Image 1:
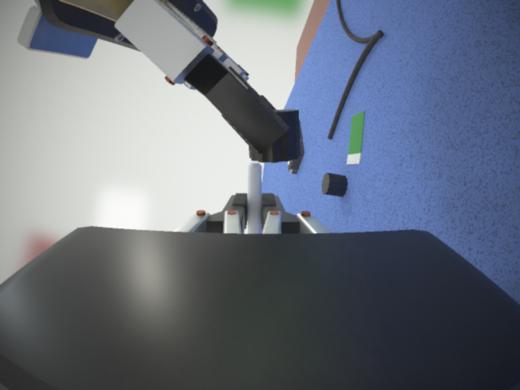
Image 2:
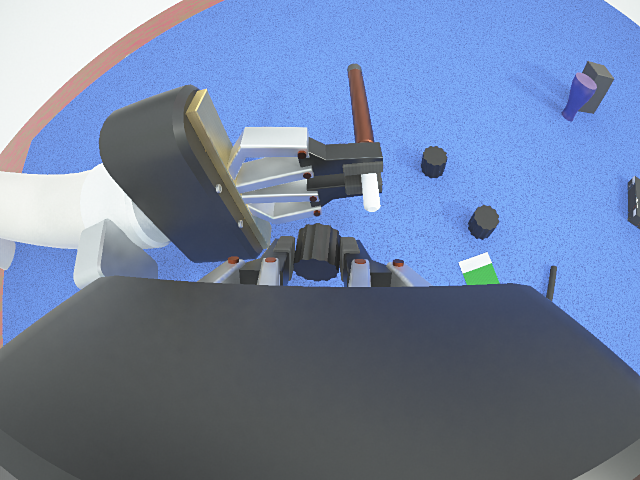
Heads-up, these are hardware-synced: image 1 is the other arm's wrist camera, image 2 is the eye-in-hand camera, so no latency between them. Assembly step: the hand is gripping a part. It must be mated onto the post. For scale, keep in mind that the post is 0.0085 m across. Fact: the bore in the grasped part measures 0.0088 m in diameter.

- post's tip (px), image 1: (254, 162)
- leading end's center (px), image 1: (274, 156)
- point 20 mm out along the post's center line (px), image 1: (254, 127)
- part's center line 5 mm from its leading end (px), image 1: (274, 145)
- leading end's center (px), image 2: (319, 236)
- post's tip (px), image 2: (372, 209)
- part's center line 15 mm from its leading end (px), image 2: (316, 260)
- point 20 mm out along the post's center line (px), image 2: (375, 243)
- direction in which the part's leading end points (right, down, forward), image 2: [0.10, -0.82, 0.57]
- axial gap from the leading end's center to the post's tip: 8 mm
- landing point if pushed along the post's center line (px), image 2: (319, 223)
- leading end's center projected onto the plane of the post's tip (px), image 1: (274, 173)
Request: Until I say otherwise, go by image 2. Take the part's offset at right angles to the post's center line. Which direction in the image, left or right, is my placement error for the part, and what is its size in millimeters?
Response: Left, 28 mm
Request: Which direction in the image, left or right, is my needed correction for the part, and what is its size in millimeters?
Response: Right, 28 mm
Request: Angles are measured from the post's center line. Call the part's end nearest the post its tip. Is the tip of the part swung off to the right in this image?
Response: Yes.
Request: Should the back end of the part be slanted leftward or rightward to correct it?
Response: It should be slanted rightward.
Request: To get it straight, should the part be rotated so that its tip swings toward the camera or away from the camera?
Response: Toward the camera
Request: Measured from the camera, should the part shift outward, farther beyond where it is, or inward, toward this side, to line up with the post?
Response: Inward
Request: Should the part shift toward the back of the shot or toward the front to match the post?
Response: Toward the front
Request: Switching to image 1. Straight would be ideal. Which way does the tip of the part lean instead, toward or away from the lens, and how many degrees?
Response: Away from the lens, 4°
